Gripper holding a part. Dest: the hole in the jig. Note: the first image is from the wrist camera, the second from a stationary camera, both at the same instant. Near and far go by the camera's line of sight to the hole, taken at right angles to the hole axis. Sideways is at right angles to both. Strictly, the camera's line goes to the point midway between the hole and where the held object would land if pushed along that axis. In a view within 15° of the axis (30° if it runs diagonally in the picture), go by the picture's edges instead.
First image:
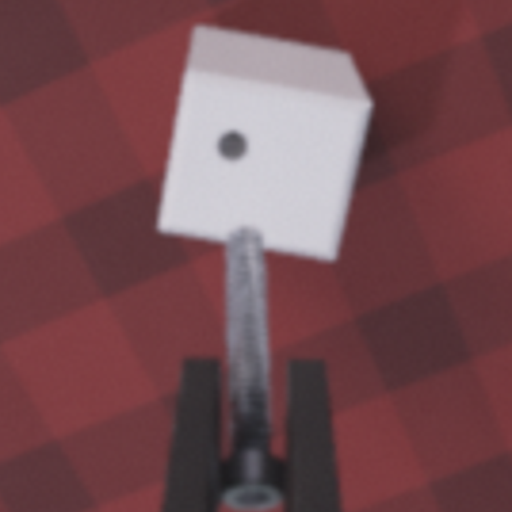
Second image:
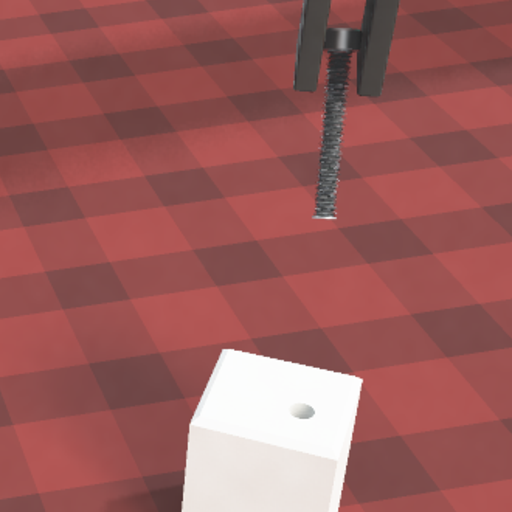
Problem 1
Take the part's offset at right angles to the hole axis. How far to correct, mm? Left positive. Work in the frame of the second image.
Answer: -1.2 mm

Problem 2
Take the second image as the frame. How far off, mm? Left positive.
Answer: 1.2 mm

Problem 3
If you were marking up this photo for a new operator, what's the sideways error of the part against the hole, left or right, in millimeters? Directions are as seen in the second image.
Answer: Left, 1.2 mm

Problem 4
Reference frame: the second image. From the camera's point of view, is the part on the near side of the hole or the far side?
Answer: The near side.

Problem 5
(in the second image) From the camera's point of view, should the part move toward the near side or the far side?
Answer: Toward the far side.

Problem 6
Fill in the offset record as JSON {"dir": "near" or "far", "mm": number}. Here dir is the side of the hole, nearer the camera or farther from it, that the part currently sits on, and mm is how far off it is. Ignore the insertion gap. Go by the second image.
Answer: {"dir": "near", "mm": 2.7}

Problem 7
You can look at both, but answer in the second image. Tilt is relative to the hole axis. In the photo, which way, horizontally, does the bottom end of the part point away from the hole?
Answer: Right

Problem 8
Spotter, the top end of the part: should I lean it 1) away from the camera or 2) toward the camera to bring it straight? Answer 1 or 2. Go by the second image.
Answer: 2

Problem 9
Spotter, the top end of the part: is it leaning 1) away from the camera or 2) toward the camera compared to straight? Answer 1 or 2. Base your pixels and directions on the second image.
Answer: 1

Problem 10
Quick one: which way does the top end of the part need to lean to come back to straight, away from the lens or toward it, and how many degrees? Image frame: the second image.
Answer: Toward the lens, 31°
